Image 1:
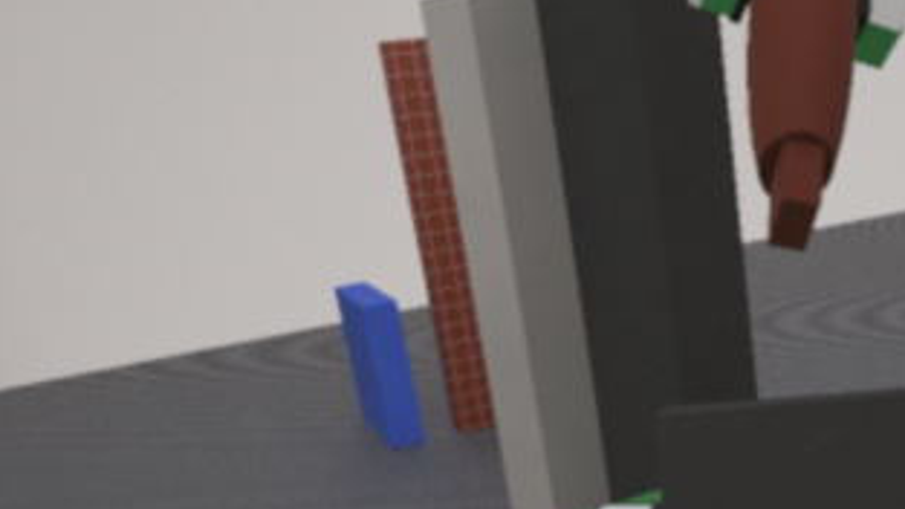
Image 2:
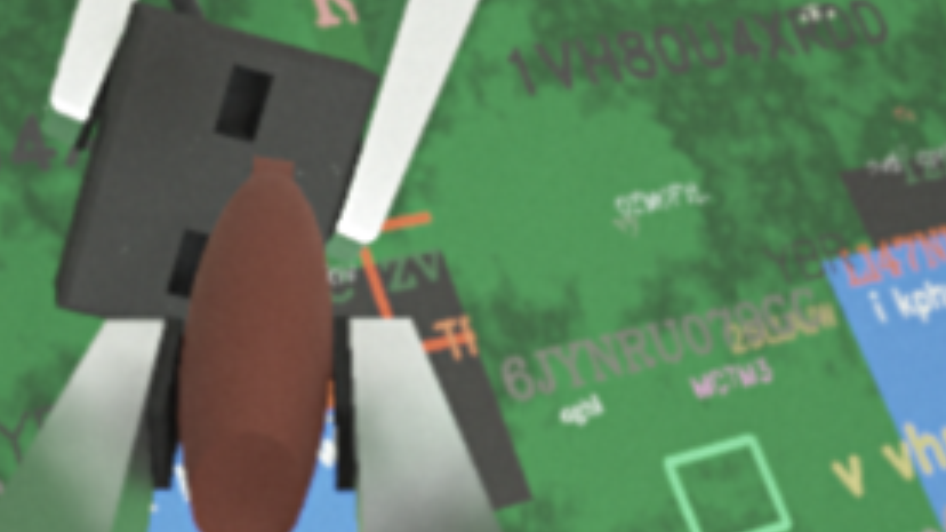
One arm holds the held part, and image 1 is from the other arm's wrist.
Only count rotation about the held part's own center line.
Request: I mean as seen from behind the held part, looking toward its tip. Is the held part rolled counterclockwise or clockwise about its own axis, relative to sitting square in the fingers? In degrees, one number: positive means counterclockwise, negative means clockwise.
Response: -9.3
